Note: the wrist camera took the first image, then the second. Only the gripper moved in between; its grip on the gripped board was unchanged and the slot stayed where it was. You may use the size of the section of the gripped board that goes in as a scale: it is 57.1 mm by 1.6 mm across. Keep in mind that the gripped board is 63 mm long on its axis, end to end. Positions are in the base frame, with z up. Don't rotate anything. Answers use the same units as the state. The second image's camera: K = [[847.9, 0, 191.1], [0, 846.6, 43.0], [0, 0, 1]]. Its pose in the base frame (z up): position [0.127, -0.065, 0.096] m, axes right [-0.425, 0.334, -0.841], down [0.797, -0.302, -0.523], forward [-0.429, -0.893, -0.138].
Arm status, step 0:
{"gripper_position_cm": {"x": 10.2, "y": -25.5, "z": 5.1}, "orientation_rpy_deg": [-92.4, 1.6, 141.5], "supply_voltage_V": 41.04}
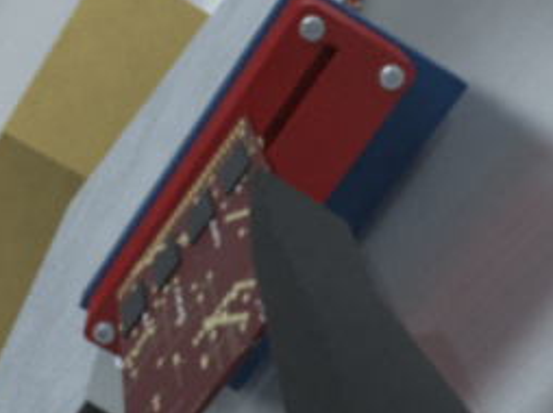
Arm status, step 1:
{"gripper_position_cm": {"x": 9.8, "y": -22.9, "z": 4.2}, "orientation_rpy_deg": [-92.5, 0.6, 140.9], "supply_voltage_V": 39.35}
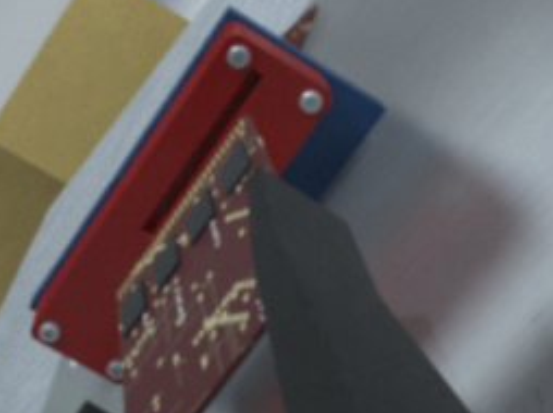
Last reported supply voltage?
39.35 V
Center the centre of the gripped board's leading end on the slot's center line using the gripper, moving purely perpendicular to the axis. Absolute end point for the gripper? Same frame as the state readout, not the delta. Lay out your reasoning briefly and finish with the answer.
Now at {"x": 9.8, "y": -22.9, "z": 4.2}
Move by {"x": 0.0, "y": 0.0, "z": -0.6}
x: 9.8 + 0.0 = 9.8
y: -22.9 + 0.0 = -22.9
z: 4.2 - 0.6 = 3.6
Final answer: {"x": 9.8, "y": -22.9, "z": 3.6}
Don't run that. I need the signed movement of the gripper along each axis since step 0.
{"x": -0.4, "y": 2.6, "z": -0.9}
